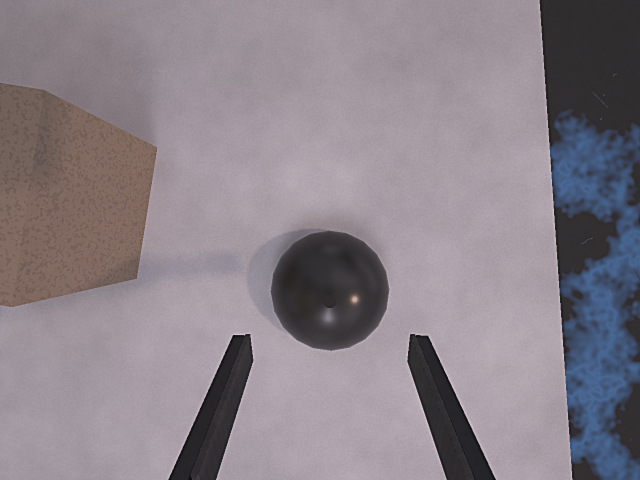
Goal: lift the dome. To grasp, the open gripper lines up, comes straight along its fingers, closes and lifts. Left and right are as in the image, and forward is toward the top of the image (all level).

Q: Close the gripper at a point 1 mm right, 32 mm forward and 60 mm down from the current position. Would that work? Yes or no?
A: No
